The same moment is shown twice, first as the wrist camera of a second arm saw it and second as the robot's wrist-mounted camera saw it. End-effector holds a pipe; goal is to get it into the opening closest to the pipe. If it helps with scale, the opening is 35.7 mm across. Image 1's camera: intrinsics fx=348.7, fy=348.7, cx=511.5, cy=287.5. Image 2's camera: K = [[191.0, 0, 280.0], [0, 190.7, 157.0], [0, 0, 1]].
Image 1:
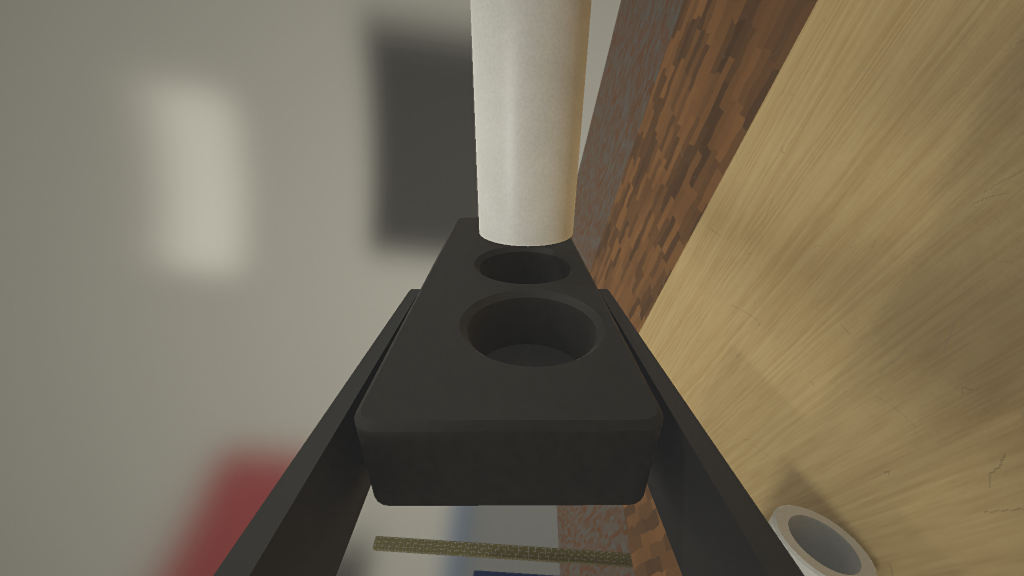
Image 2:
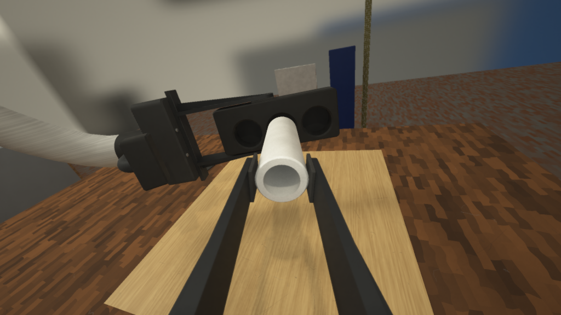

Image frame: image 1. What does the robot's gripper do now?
It's lined up and straight, so push it straight in.
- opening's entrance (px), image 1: (525, 262)
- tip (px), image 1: (525, 231)
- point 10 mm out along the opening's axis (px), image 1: (525, 237)
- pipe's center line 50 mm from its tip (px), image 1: (529, 74)
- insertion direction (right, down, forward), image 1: [0.00, 0.90, 0.43]
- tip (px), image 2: (282, 131)
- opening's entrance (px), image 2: (282, 128)
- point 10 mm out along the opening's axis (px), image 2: (282, 130)
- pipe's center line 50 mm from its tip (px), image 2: (282, 146)
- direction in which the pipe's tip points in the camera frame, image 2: [0.01, -0.41, 0.91]
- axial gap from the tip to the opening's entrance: 12.6 mm
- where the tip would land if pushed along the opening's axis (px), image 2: (282, 128)
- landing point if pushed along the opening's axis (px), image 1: (525, 262)
